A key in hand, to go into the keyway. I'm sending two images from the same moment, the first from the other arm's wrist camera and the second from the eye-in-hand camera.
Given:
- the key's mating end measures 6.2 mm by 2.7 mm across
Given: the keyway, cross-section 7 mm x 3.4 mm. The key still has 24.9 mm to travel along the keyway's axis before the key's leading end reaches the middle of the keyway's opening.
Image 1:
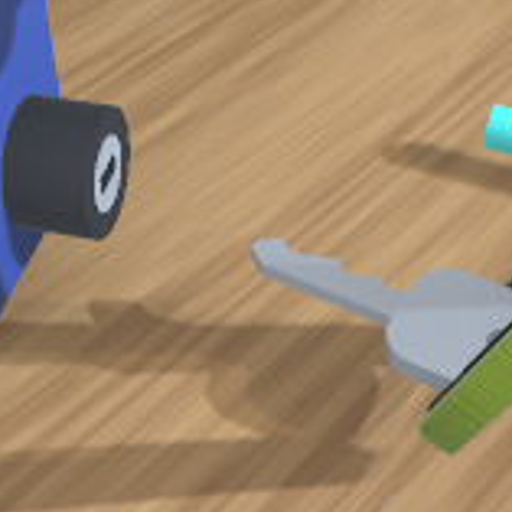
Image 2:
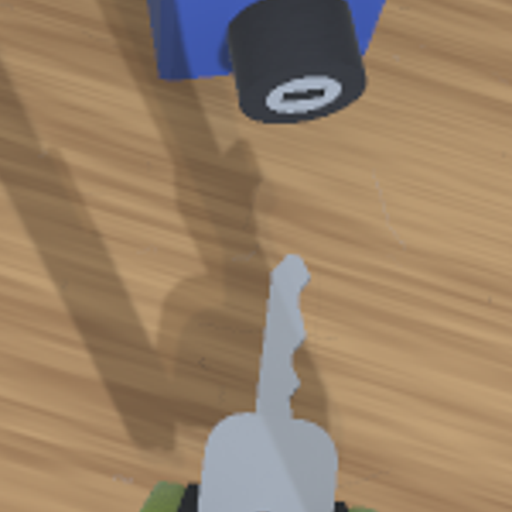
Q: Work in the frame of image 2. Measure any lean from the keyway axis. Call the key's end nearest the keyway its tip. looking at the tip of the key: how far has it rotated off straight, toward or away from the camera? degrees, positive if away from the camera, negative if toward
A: +2.8°
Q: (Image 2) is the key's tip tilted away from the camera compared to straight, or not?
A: yes
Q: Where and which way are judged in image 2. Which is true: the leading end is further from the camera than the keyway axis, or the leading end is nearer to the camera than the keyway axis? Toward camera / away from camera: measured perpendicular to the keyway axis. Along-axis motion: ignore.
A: Further
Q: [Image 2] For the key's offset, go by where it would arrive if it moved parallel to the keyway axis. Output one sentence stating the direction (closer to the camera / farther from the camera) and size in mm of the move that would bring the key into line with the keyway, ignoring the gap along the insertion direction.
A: Move it 4 mm closer to the camera.
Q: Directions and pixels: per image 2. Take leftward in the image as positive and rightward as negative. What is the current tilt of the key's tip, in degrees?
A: -16.7°
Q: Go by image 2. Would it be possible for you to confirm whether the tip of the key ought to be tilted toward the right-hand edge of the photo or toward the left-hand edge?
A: It ought to be tilted toward the left-hand edge.
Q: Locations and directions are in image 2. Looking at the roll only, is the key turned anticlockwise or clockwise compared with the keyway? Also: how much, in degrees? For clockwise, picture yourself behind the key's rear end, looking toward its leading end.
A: Unclear from this view: probably between 3.0° clockwise and 25.0° anticlockwise. I'd look again from closer, or from another side.
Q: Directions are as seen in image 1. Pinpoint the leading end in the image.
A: [255, 249]
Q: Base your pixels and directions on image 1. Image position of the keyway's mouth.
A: [108, 173]
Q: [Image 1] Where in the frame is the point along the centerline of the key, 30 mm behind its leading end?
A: [433, 321]
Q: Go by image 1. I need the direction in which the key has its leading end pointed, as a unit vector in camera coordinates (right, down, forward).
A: [-0.87, -0.38, 0.32]
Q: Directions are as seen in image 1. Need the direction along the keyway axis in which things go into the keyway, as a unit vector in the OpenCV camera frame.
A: [-0.97, -0.17, 0.15]
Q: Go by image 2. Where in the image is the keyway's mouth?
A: [303, 95]
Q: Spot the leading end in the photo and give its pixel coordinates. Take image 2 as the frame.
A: [293, 257]
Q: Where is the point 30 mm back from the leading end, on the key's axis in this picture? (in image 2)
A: [271, 454]
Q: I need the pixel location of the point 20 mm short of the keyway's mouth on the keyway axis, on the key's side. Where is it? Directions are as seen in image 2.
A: [328, 211]
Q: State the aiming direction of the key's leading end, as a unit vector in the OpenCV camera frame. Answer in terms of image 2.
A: [0.12, -0.91, 0.40]
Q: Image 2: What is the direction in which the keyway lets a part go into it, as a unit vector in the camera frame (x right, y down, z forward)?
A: [-0.17, -0.91, 0.38]
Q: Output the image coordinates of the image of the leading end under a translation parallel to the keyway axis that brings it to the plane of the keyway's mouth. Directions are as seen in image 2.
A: [265, 114]
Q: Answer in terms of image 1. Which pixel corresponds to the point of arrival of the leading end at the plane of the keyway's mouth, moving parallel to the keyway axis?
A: [100, 224]
